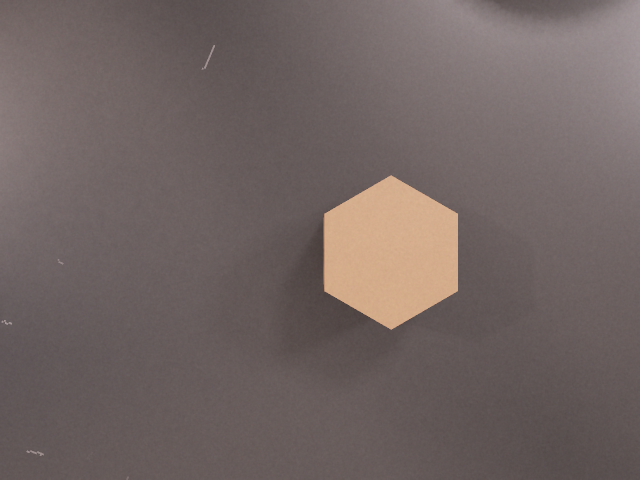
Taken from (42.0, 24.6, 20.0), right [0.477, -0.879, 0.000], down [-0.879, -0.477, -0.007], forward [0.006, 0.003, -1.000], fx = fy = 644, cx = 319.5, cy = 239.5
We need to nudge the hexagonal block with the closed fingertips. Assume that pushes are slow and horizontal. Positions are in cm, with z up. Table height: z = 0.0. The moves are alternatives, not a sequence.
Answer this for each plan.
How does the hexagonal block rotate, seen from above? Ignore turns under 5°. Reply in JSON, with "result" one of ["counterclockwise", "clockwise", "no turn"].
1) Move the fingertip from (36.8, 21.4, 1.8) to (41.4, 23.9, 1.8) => {"result": "clockwise"}
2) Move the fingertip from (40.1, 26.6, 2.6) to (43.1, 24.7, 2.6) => {"result": "clockwise"}
